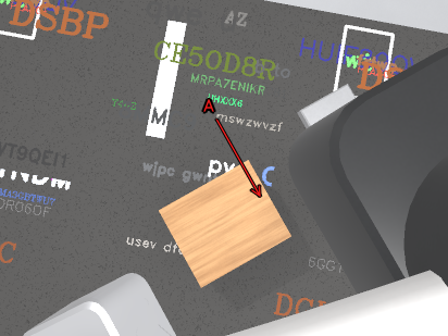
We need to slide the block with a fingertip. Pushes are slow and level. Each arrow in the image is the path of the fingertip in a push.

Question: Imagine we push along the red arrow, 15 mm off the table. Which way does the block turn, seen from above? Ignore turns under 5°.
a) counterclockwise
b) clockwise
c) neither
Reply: b
